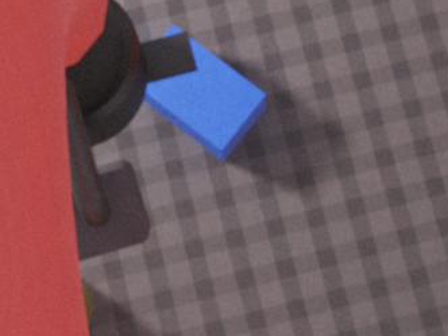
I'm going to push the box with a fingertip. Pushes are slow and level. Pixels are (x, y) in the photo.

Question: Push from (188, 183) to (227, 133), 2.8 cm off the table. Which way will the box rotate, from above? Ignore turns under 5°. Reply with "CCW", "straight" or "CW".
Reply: CCW
